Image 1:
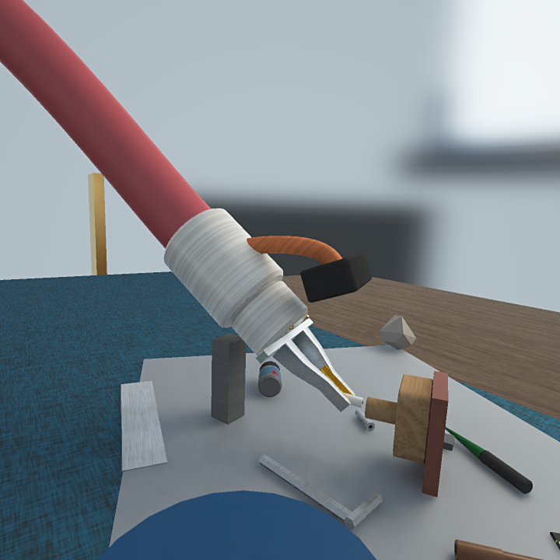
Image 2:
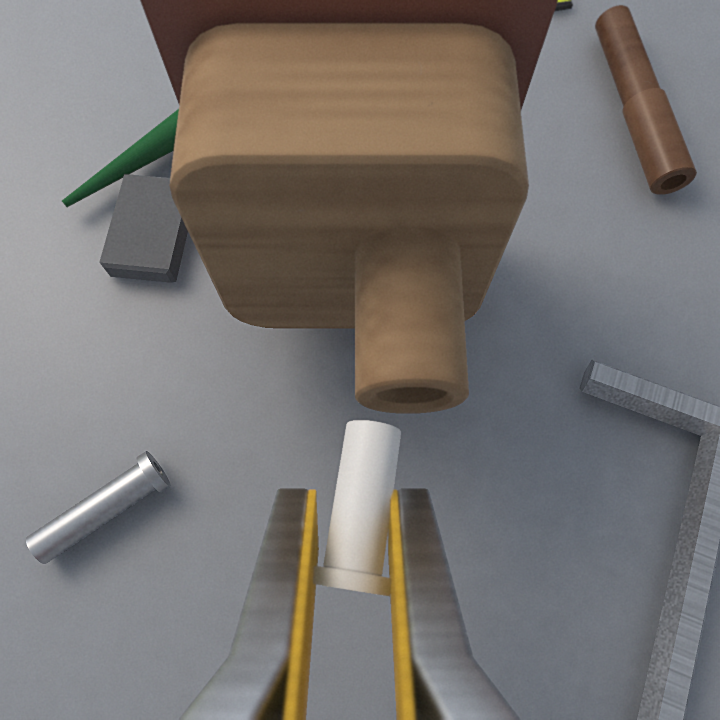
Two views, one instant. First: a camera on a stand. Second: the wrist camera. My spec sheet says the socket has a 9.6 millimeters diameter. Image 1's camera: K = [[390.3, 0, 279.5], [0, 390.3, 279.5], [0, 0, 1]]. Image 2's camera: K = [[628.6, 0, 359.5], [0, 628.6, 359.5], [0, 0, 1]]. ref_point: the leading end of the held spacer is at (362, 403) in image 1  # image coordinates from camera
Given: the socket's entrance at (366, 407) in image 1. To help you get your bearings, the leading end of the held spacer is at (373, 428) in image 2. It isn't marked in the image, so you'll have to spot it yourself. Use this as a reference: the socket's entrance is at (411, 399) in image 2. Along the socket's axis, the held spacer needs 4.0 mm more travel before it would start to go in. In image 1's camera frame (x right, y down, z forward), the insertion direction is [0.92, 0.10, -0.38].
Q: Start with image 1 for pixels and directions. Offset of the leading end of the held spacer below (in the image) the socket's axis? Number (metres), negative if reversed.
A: -0.0022
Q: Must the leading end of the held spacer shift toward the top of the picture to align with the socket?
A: no
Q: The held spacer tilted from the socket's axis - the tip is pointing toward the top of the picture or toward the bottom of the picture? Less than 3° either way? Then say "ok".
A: down
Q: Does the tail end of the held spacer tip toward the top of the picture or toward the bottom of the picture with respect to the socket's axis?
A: up
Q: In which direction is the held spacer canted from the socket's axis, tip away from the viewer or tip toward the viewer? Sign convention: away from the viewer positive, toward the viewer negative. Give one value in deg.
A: -8
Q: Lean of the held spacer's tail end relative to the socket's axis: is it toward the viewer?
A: no
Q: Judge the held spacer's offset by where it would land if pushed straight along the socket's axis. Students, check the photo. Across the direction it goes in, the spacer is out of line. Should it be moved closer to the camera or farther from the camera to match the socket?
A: Closer
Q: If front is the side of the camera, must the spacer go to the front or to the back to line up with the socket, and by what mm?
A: To the front, 4.6 mm.
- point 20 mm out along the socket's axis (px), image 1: (340, 401)
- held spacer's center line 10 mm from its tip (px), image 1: (350, 399)
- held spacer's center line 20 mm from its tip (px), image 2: (350, 587)
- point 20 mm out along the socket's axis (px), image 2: (416, 555)
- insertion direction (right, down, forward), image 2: [0.00, -0.94, 0.34]
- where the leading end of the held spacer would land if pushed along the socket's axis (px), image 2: (373, 399)
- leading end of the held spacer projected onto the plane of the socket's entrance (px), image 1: (367, 404)
